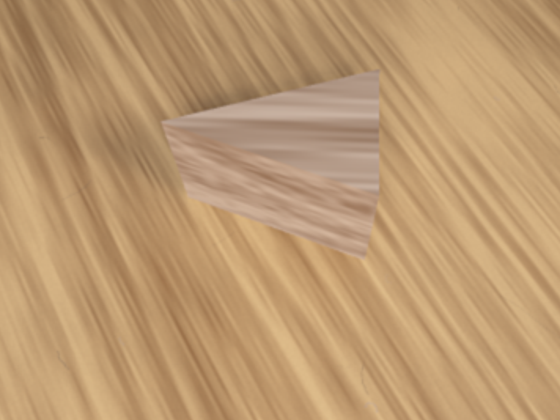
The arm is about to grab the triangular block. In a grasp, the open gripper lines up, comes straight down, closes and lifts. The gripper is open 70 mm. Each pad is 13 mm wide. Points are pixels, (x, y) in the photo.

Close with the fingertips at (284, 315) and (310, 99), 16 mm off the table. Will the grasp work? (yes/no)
yes
